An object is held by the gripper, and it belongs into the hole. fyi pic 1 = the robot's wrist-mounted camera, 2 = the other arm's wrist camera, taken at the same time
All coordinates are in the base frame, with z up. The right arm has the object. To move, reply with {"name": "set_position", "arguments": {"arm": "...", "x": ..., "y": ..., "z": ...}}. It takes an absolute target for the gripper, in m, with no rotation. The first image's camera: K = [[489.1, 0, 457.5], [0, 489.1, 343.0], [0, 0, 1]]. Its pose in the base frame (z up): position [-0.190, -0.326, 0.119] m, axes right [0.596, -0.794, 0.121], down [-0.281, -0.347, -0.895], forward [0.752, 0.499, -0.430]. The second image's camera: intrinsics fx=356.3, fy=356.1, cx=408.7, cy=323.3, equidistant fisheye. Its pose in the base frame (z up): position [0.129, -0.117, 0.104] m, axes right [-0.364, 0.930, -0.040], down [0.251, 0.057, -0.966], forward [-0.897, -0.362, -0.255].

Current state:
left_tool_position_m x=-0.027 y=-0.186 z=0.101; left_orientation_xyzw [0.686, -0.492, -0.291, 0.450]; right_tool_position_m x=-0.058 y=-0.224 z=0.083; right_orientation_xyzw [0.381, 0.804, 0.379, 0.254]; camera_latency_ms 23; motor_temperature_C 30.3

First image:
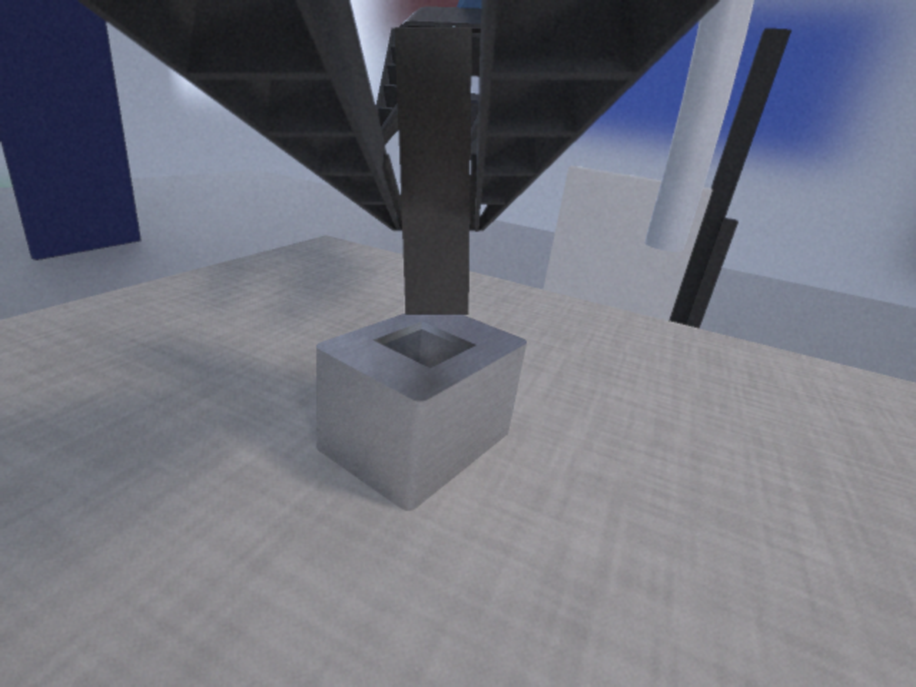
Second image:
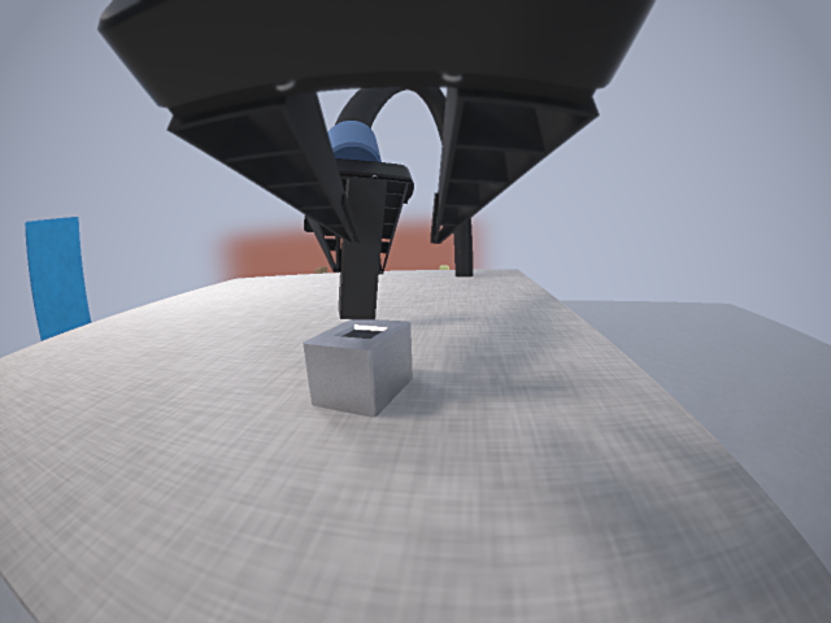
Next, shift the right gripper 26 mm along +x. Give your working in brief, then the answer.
Now at x=-0.058 y=-0.224 z=0.083
Move by x=0.026 y=0.000 z=0.000
x: -0.058 + 0.026 = -0.032
y: -0.224 + 0.000 = -0.224
z: 0.083 + 0.000 = 0.083
Answer: {"name": "set_position", "arguments": {"arm": "right", "x": -0.032, "y": -0.224, "z": 0.083}}
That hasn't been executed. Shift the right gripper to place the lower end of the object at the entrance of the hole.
{"name": "set_position", "arguments": {"arm": "right", "x": -0.064, "y": -0.224, "z": 0.070}}
